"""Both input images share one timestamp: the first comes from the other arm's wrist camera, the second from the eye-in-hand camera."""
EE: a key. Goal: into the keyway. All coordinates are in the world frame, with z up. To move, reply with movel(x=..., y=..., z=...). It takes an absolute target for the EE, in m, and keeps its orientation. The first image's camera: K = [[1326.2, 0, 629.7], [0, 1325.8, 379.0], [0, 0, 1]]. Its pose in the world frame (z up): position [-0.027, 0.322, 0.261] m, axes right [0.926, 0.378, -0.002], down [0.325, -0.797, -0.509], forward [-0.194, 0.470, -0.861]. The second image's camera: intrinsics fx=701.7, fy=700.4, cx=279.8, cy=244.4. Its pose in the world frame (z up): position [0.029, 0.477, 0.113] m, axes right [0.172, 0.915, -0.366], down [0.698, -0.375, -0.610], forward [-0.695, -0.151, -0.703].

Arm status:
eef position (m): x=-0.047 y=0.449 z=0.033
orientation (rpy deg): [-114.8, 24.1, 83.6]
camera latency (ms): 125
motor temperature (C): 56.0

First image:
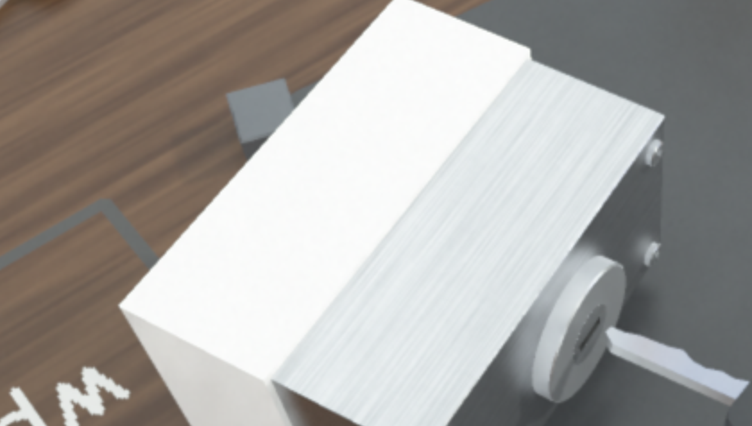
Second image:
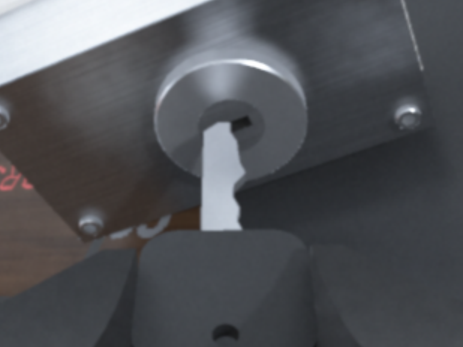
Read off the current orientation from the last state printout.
[-114.8, 24.1, 83.6]
